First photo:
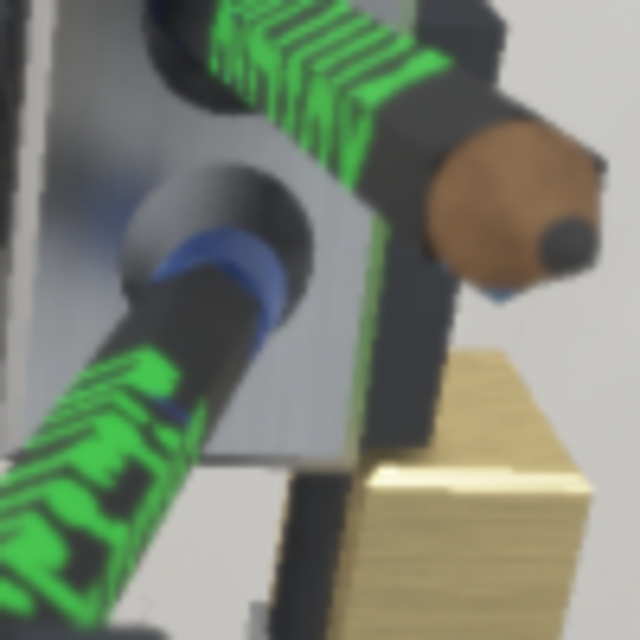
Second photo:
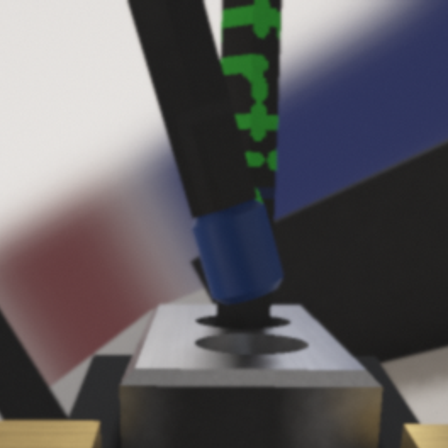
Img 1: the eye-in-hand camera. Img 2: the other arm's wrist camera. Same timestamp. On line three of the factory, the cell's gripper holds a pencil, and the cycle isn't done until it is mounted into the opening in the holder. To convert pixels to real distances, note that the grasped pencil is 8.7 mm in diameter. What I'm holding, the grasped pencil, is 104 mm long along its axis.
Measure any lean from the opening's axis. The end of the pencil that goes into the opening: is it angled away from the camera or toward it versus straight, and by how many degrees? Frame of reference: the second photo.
Away from the camera, 4°
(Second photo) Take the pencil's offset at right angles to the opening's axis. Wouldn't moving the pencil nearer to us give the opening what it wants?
No
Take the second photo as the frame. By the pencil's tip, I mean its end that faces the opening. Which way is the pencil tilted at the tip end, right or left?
Right
